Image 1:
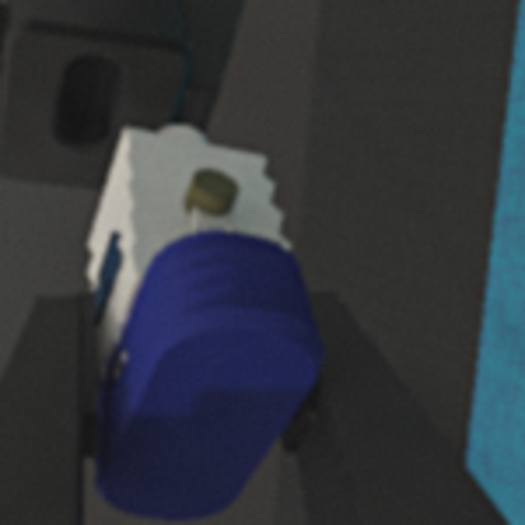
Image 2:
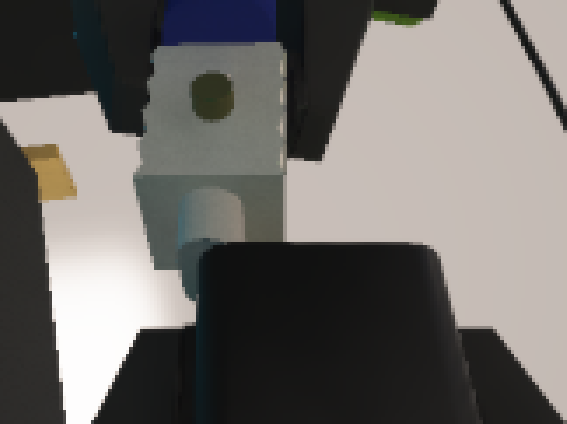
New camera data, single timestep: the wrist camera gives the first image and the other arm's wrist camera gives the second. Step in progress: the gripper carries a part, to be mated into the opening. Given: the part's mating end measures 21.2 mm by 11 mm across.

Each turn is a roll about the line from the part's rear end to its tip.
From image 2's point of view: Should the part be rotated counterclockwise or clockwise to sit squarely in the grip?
clockwise
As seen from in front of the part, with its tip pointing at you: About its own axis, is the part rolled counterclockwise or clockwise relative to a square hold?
counterclockwise
